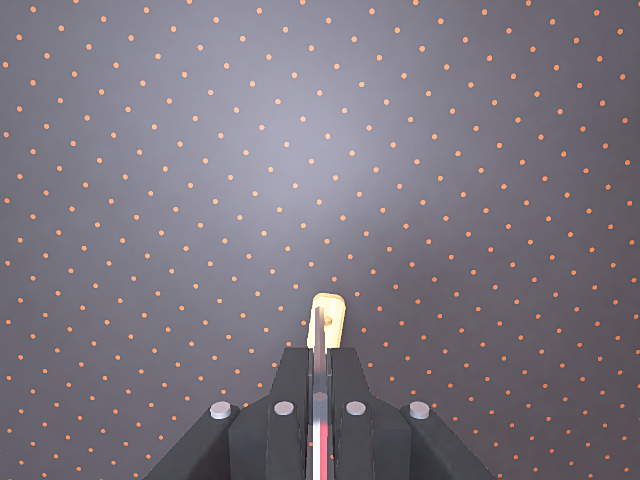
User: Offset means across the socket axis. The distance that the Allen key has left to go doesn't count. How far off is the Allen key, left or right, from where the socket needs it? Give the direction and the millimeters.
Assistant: 4 mm left

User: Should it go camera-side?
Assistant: No.

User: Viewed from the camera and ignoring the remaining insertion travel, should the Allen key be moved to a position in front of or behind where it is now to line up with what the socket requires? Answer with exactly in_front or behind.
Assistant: behind

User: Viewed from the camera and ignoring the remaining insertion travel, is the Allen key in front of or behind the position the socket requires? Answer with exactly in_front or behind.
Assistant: in_front
